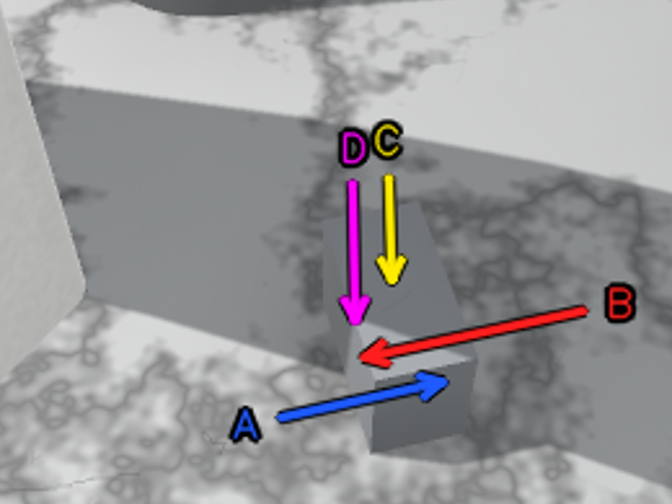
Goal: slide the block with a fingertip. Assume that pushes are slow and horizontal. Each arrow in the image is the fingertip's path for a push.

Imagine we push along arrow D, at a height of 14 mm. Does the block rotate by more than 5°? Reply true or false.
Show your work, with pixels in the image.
The push goes from [352, 183] to [355, 320].
In the image, it goes mostly down.
The center of mass is at [394, 328].
The push's line passes left of the center of mass.
Pushing down, left of the center of mass, turns it counterclockwise.
Answer: true
